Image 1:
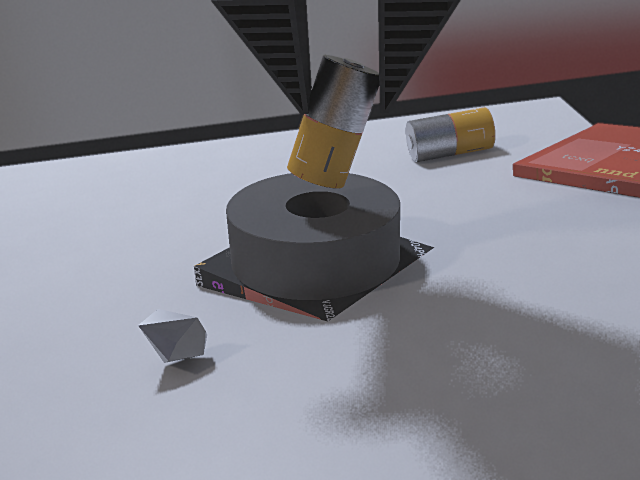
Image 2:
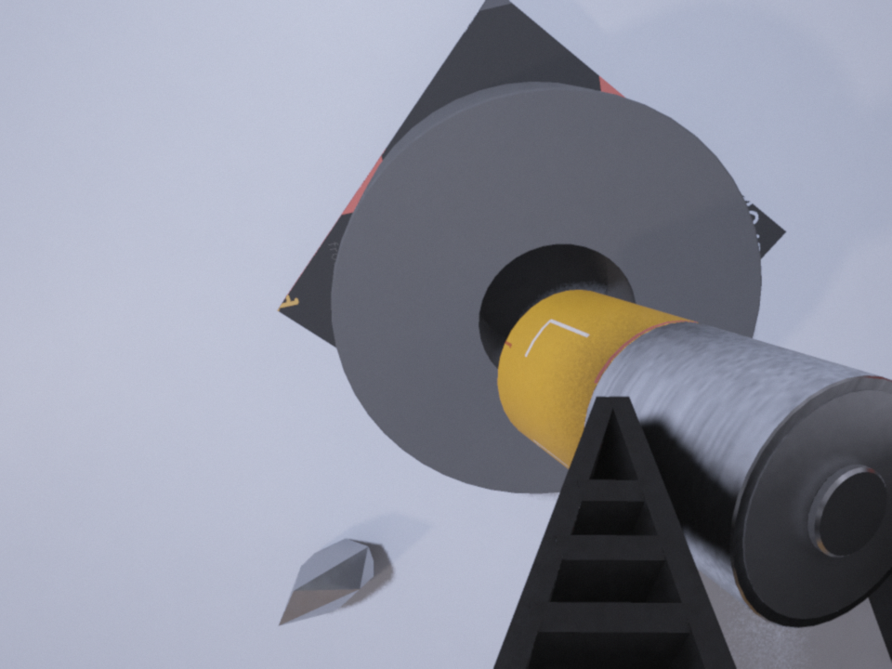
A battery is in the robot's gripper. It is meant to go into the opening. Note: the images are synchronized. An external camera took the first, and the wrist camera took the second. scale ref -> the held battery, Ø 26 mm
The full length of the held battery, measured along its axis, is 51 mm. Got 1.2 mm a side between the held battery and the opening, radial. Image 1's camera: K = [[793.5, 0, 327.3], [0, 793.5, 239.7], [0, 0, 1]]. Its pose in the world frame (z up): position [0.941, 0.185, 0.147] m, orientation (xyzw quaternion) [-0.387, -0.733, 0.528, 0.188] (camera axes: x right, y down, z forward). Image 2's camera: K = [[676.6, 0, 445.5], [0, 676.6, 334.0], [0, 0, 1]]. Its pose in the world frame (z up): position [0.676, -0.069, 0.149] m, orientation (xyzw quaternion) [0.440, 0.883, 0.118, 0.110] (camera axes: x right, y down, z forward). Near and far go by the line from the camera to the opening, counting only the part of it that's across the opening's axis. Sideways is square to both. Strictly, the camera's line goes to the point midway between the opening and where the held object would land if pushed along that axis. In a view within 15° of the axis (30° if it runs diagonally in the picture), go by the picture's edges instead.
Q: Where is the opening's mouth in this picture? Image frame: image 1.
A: (317,204)
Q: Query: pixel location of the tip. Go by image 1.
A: (315,176)
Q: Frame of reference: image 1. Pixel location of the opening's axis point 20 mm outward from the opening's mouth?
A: (315,161)
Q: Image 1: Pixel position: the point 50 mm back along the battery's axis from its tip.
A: (353,64)
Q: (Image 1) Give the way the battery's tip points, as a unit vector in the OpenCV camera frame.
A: [-0.32, 0.90, 0.31]
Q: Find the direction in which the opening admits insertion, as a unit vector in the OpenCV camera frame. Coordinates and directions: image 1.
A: [0.03, 0.89, 0.45]
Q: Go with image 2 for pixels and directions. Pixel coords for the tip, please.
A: (569,368)
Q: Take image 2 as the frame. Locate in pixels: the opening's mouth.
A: (557,320)
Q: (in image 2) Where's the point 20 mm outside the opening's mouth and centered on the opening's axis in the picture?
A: (579,368)
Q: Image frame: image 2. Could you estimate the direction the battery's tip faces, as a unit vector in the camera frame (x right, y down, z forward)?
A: [-0.35, -0.22, 0.91]
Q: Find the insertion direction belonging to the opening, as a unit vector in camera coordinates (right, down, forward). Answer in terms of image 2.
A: [-0.01, -0.38, 0.92]
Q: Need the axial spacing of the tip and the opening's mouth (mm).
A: 14.1 mm
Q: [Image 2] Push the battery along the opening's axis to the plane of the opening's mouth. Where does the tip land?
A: (555,335)
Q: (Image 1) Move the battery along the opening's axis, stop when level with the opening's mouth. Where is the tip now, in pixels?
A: (316,206)
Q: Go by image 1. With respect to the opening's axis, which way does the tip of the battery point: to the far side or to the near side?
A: near side
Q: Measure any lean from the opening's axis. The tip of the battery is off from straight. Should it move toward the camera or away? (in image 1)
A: away
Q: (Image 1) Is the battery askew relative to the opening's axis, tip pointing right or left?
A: left
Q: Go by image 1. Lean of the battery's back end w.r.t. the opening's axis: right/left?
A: right
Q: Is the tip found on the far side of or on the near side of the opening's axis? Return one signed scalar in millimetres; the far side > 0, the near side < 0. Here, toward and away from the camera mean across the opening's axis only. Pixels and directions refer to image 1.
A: -2.8
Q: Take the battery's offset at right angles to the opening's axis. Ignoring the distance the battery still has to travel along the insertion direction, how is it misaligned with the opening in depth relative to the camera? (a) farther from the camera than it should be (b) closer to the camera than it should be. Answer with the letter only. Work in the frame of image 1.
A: b
